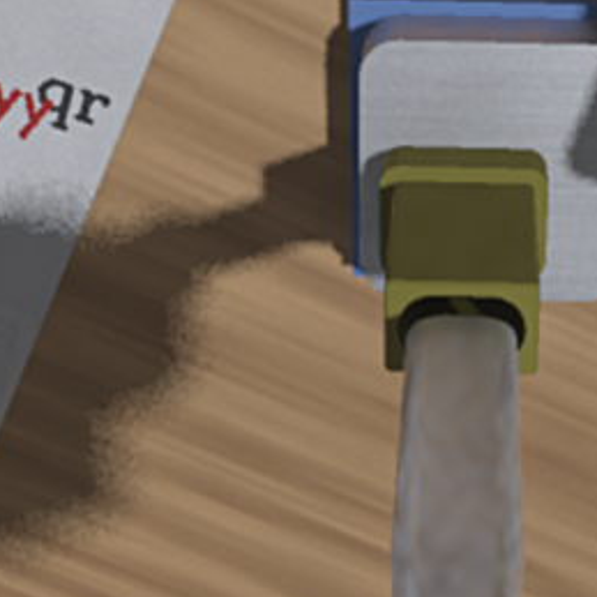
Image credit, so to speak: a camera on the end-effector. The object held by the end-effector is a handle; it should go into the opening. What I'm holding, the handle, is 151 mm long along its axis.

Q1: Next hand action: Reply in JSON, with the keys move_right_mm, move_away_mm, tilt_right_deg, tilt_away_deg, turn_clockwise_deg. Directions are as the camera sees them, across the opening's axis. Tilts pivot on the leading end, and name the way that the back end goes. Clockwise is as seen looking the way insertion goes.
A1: {"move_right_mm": 0.0, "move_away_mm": 0.0, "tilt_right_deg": 0, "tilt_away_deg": 0, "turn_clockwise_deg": 0}
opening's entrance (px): [461, 329]
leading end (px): [461, 330]
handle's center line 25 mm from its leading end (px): [460, 419]
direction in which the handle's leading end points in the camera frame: [-0.01, -0.51, 0.86]
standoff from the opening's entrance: 0.2 mm
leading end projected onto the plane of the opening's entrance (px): [461, 329]
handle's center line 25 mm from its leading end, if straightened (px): [460, 419]
